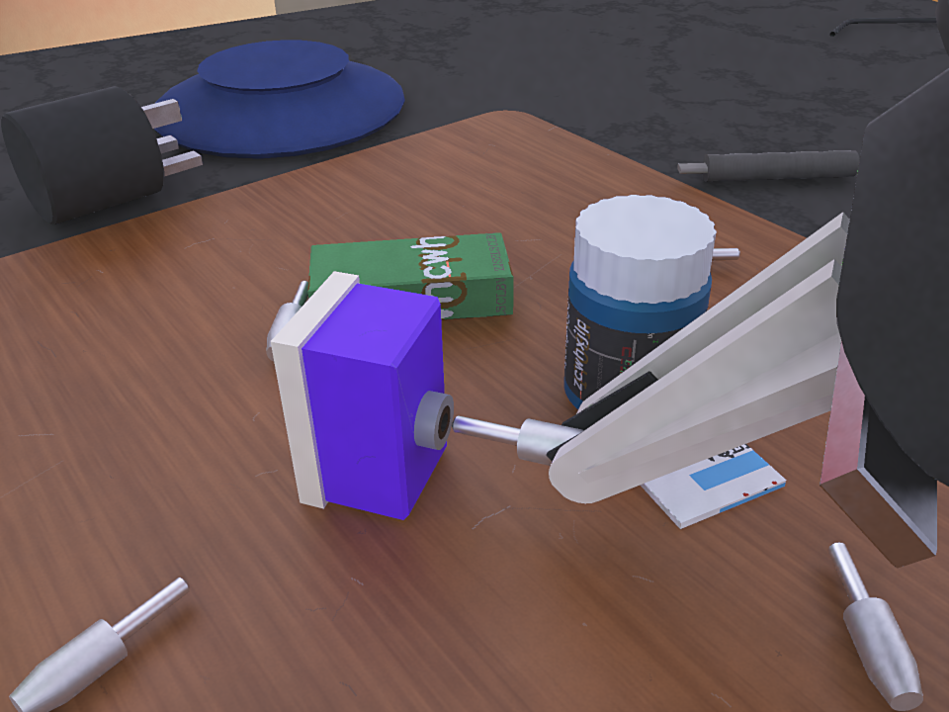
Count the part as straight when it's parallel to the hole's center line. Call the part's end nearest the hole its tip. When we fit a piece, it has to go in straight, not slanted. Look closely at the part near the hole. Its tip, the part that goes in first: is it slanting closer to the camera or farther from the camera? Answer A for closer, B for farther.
B
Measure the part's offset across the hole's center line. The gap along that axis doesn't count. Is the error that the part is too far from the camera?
Yes
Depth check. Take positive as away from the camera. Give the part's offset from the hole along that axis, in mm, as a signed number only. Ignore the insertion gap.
+1.6
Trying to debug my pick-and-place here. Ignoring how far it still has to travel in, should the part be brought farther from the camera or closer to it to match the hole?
Closer
